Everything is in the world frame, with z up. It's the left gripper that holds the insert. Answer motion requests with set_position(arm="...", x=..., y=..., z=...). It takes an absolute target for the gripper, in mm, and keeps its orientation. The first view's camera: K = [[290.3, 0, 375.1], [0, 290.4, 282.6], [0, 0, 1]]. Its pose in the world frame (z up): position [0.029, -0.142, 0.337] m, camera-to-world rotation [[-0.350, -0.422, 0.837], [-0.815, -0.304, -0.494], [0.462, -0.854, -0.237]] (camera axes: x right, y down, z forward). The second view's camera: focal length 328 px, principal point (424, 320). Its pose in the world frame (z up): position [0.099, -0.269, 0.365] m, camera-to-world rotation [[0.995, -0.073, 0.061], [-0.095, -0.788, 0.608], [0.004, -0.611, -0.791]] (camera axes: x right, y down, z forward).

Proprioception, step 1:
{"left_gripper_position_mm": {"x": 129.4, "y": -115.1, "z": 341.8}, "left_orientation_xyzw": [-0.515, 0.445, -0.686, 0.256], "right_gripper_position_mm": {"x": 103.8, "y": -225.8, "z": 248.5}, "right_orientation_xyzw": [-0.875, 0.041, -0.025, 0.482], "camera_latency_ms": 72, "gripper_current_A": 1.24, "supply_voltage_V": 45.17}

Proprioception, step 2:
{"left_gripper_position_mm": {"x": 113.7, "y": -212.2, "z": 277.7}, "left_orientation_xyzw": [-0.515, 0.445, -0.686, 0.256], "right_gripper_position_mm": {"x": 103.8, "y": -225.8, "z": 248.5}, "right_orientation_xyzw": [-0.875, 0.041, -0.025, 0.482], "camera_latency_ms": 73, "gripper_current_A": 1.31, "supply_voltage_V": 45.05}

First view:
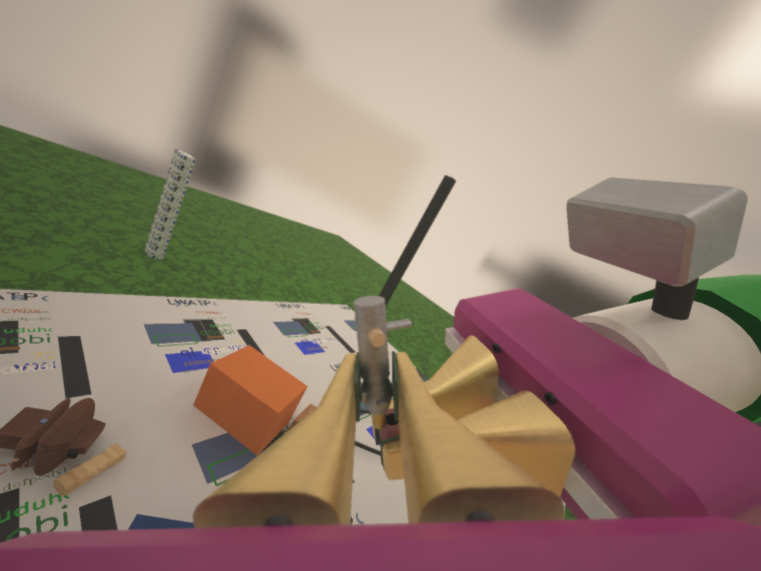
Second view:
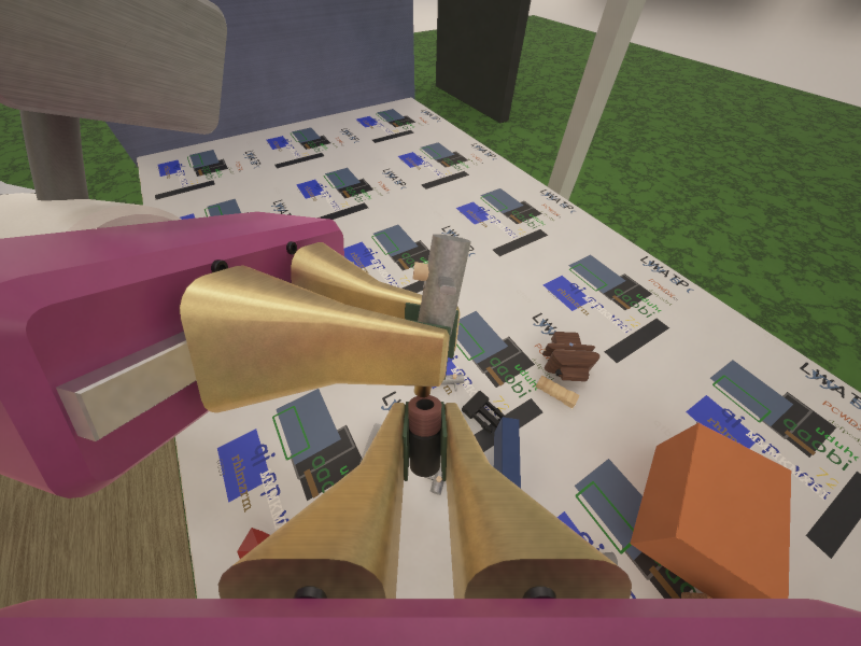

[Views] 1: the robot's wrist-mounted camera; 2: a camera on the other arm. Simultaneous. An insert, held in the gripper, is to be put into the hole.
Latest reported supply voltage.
45.05 V

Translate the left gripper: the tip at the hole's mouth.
set_position(arm="left", x=114.3, y=-217.6, z=280.2)
